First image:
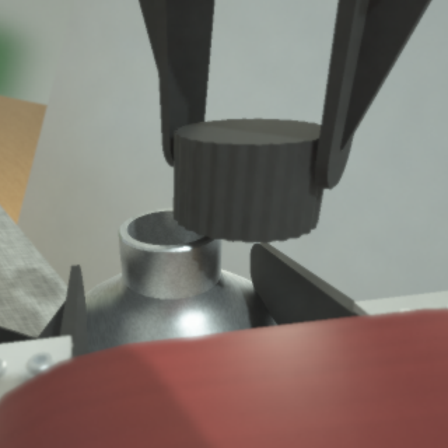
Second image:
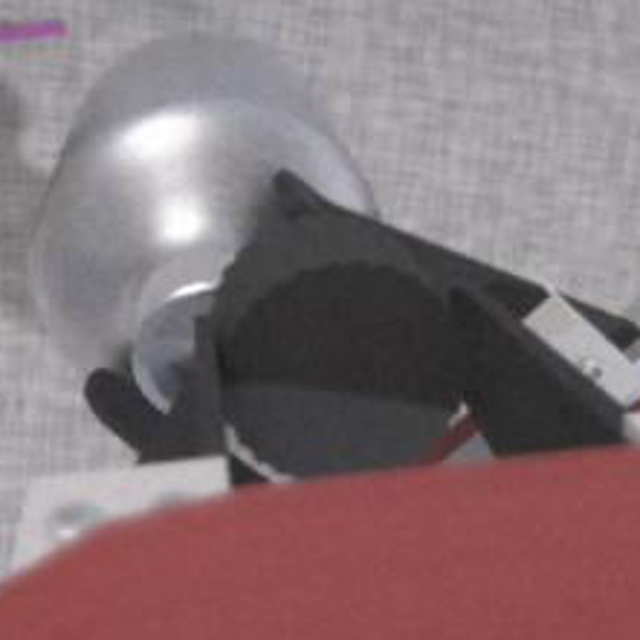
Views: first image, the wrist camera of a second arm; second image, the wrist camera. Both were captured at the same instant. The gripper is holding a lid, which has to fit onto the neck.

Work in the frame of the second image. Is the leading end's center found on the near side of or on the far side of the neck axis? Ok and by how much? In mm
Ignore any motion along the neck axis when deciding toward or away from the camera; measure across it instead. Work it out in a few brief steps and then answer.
The second image: leading end at [317, 317], neck at [214, 359]
The first image: leading end at [242, 215], neck at [168, 226]
Let g be the gap along the axis, d the offset away from the second image's camera, and s the offset to the right in the second image
s ≈ 17.2 mm
In the second image it looks -5.2 mm out along the axis: 0.5 g + 0.86 d - 0.1 s = -5.2
In the first image it looks 1.8 mm out along the axis: 0.91 g - 0.36 d - 0.19 s = 1.8
Solving: g = 3.2 mm, d = -5.9 mm
Final answer: Near side, 5.9 mm
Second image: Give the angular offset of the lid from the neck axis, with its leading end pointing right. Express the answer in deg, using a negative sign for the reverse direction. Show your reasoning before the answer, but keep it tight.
Leading end at [317, 317]
20 mm back along its center line: [342, 377]
If it were straight, that would be at [339, 385]
The difference has a component of 4.4 px right
At about 7.56 px/mm, that's 4.4 / 7.56 = 0.6 mm
Its rear end leans asin(0.6 / 20) = 2° that way, so its leading end points left
Final answer: -2
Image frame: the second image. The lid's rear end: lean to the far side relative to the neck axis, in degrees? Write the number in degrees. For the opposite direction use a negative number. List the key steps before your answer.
Leading end at [317, 317]
20 mm back along its center line: [342, 377]
If it were straight, that would be at [339, 385]
The difference has a component of 7.8 px to the near side
At about 6.33 px/mm, that's 7.8 / 6.33 = 1.2 mm
Its rear end leans asin(1.2 / 20) = 3° that way, so its leading end points to the far side
Final answer: -3
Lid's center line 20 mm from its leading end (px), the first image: [249, 132]
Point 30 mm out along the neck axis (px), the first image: [163, 108]
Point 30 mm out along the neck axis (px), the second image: [224, 473]
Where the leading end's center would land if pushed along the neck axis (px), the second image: [314, 308]
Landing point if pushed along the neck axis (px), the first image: [241, 227]
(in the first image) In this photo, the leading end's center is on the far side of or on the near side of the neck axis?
Near side
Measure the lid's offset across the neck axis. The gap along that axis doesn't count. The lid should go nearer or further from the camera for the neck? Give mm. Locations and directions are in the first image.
Further, 1.4 mm.
